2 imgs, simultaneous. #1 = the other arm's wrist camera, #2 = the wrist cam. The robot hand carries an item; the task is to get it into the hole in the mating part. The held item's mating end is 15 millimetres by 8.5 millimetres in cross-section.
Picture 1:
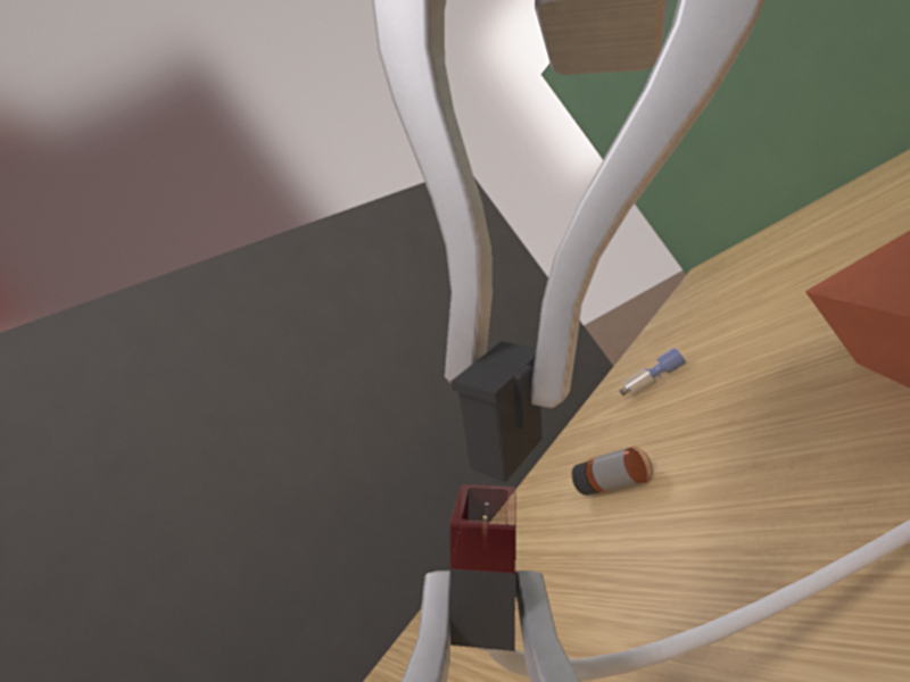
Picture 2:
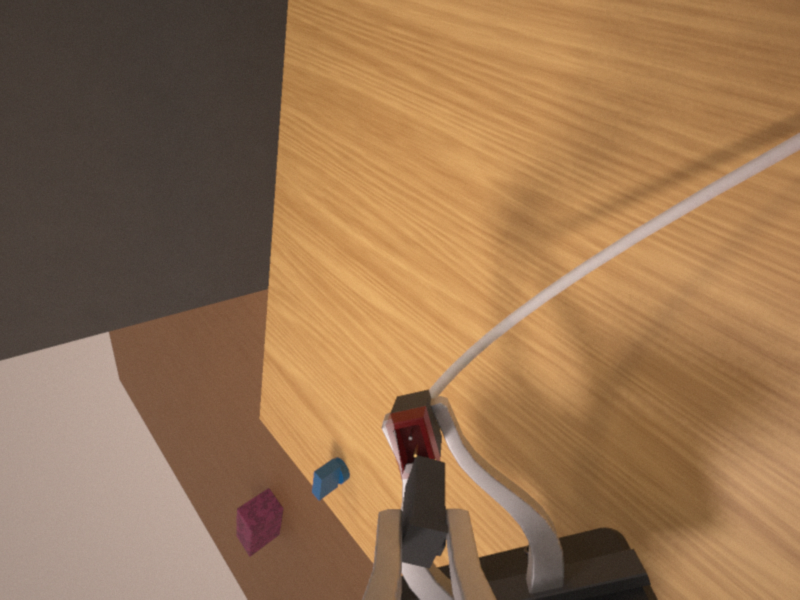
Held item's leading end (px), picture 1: (507, 453)
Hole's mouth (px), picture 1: (485, 503)
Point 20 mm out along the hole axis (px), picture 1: (486, 409)
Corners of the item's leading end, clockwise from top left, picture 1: (508, 426), (543, 438), (505, 484), (467, 468)
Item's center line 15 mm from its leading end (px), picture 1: (500, 388)
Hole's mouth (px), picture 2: (412, 449)
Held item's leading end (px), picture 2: (424, 474)
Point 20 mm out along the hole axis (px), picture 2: (404, 487)
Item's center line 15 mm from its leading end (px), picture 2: (421, 526)
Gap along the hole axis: 11.8 mm
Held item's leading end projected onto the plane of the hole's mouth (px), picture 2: (427, 453)
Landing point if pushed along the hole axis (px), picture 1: (506, 509)

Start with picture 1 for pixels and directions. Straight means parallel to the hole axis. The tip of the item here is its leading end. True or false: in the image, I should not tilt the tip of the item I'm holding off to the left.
False

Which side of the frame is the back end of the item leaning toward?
Left

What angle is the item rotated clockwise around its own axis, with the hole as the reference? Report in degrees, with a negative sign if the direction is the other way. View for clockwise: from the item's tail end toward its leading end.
30.8

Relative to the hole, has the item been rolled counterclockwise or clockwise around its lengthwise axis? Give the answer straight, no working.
Clockwise

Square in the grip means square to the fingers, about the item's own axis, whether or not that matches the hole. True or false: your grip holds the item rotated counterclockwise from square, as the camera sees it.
False

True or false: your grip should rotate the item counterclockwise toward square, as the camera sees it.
True

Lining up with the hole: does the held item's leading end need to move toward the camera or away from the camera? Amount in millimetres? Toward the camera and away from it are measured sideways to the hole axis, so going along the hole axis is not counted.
2.5 mm away

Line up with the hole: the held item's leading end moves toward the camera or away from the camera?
Away

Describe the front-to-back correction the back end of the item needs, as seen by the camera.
Leaning away from the camera
